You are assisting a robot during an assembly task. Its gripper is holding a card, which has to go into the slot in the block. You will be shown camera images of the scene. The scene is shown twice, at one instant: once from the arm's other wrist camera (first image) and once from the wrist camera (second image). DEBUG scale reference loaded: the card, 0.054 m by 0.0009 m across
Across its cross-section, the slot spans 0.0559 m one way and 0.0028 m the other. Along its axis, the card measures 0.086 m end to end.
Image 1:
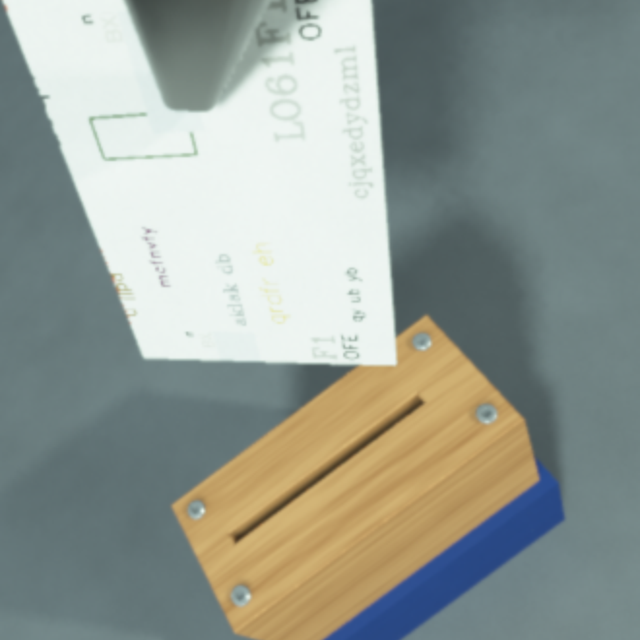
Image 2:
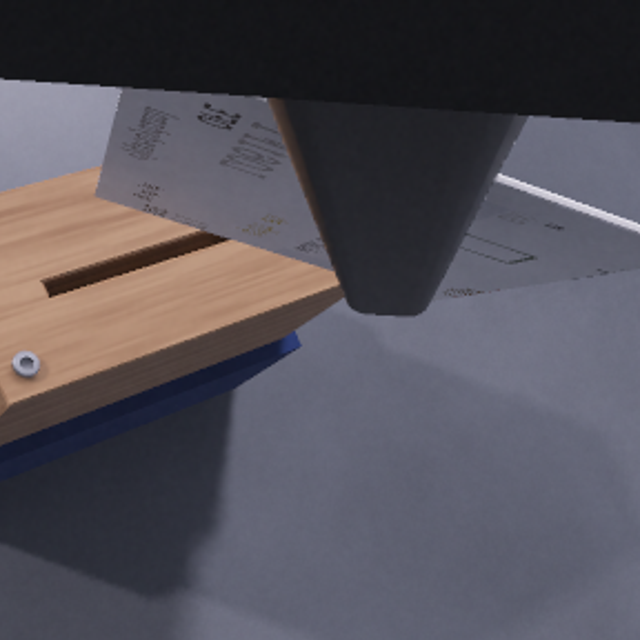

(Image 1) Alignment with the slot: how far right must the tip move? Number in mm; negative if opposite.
1.7

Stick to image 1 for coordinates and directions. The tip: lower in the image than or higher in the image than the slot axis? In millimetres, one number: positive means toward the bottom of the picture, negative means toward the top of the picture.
-13.0

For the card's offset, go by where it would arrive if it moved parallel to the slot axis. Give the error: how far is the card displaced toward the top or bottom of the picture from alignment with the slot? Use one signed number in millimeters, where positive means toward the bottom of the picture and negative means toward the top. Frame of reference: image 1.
-13.0 mm

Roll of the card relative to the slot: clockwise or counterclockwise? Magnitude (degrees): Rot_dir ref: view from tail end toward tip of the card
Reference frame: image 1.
clockwise, 37 deg

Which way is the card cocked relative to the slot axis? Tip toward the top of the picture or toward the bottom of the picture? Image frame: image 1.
down

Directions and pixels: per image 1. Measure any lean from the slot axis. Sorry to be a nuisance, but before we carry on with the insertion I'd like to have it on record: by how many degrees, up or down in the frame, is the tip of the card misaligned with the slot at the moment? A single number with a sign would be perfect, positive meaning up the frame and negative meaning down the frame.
-16°

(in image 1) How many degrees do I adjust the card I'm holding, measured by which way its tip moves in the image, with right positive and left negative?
11°

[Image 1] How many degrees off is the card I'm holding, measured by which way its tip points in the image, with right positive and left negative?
-11°
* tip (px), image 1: (264, 360)
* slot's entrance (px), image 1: (325, 468)
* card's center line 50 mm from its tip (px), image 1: (217, 165)
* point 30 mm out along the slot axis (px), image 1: (284, 427)
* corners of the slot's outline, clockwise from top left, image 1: (228, 532), (416, 393), (424, 402), (234, 543)
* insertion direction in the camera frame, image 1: [0.40, 0.50, 0.77]
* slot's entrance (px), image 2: (188, 244)
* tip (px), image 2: (270, 248)
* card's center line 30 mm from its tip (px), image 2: (310, 228)
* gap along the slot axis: 35.9 mm
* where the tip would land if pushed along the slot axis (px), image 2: (193, 314)
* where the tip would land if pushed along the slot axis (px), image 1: (314, 416)

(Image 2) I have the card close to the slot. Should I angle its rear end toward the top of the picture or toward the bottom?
Top
